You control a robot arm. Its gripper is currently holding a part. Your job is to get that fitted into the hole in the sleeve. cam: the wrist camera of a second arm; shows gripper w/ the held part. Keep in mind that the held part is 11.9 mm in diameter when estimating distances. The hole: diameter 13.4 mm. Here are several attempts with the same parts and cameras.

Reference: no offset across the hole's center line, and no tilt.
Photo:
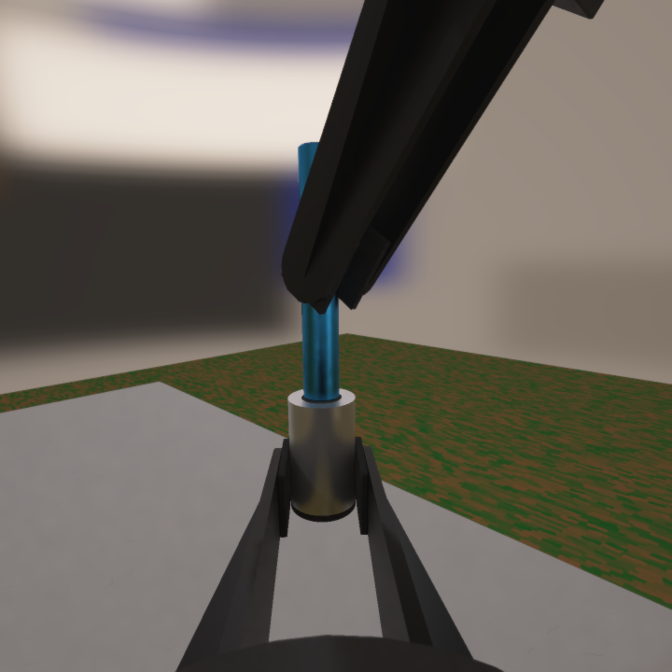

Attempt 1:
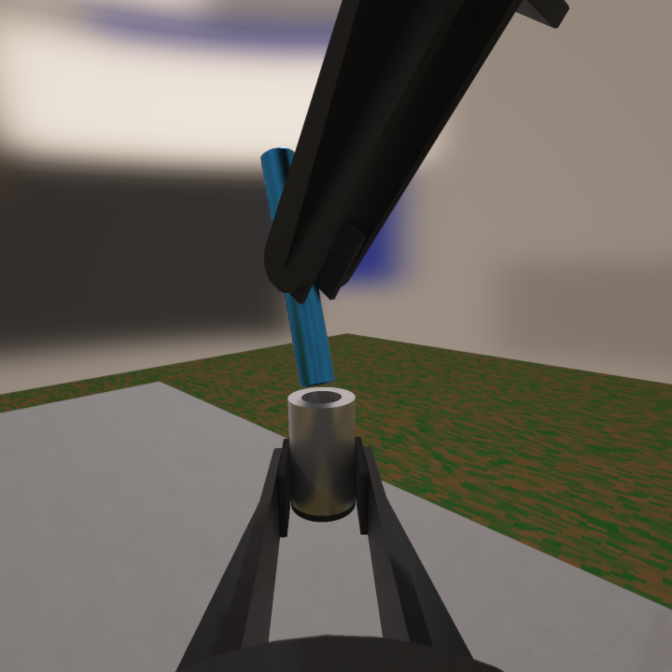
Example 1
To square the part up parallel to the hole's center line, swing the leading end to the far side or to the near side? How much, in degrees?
12 degrees to the far side

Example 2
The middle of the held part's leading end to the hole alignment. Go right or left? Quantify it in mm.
1.2 mm right

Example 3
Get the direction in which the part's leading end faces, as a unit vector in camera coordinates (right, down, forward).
[0.17, 0.98, -0.02]

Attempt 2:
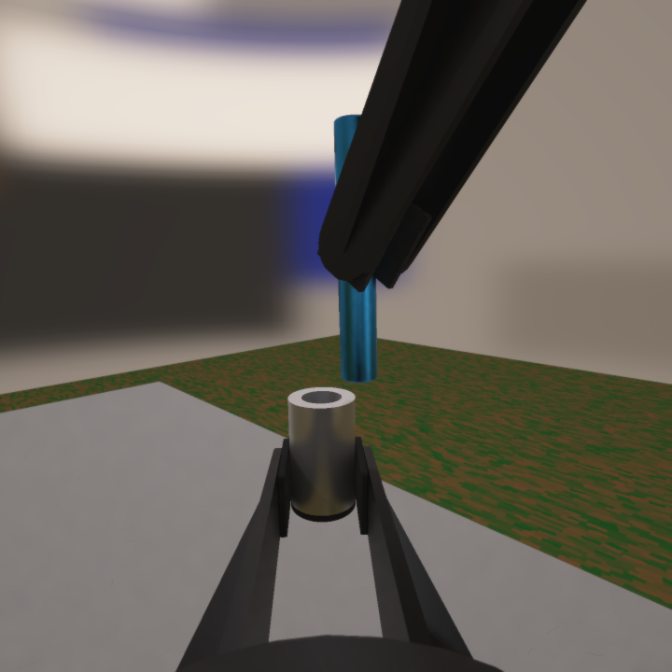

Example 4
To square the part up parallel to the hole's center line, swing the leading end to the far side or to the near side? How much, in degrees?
1 degree to the near side

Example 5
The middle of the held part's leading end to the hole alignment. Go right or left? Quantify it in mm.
12.4 mm left

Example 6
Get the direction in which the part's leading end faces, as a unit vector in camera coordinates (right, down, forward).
[0.03, 0.98, 0.19]

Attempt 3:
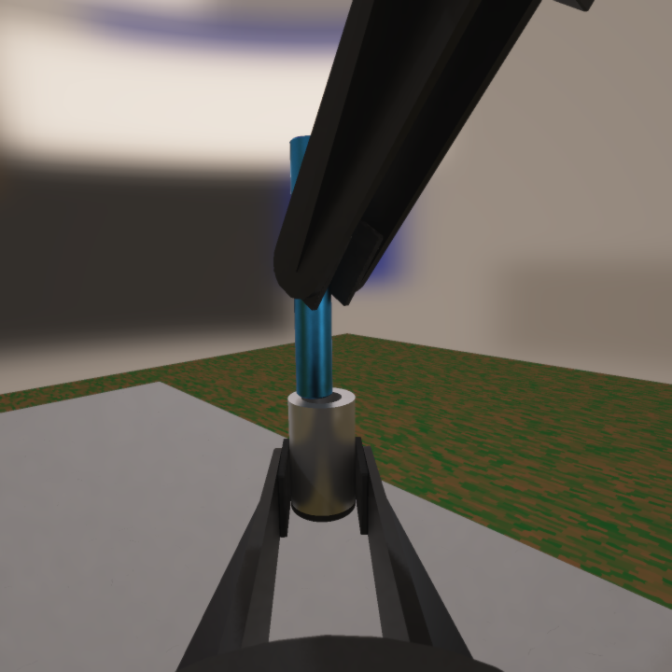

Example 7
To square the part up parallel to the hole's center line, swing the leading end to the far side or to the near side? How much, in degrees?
0 degrees

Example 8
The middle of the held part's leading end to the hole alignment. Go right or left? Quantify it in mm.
2.3 mm right

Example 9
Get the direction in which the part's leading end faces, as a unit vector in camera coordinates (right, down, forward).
[0.01, 0.98, 0.18]

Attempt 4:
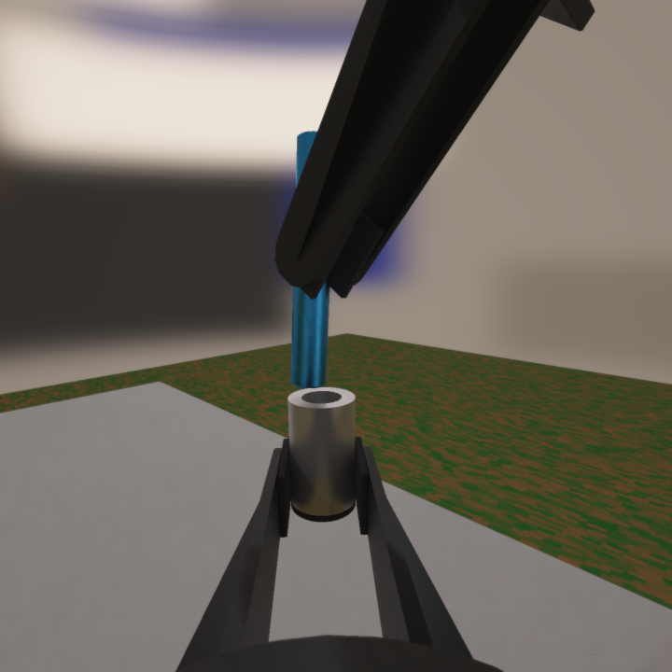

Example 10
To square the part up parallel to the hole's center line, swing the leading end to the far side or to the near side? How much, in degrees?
3 degrees to the far side

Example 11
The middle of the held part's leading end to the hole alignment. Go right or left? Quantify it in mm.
4.3 mm right

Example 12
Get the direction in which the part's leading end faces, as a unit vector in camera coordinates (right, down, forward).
[-0.04, 0.99, 0.13]

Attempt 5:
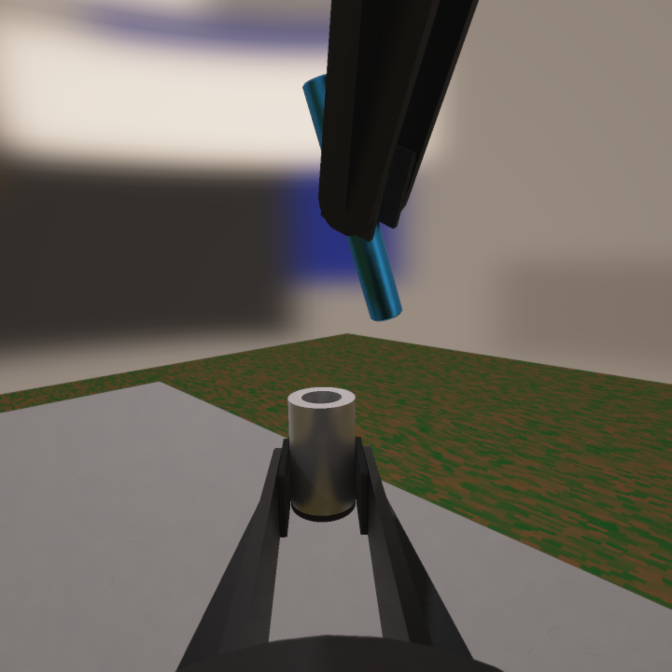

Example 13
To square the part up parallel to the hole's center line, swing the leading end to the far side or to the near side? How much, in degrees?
11 degrees to the near side

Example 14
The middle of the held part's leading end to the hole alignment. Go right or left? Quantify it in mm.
22.5 mm left

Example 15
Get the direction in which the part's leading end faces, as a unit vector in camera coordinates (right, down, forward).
[0.29, 0.90, 0.33]

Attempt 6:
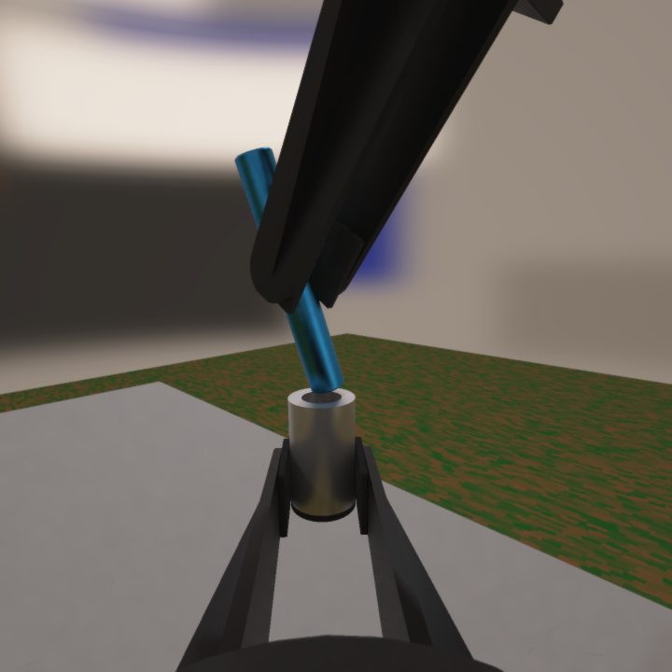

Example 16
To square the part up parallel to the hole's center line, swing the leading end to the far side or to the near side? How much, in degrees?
4 degrees to the near side

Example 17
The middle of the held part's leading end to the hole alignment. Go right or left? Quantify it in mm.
2.3 mm left

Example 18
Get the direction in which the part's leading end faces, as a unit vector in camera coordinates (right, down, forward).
[0.29, 0.93, 0.25]

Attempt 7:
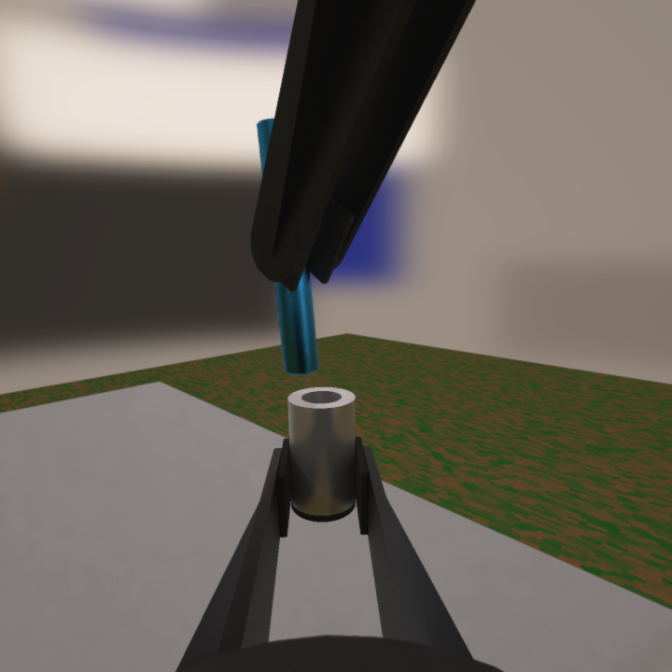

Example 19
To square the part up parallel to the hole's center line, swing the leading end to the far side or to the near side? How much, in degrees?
5 degrees to the near side

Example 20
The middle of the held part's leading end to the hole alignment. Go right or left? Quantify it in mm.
6.5 mm right

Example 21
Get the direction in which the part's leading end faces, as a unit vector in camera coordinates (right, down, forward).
[0.08, 0.96, 0.27]
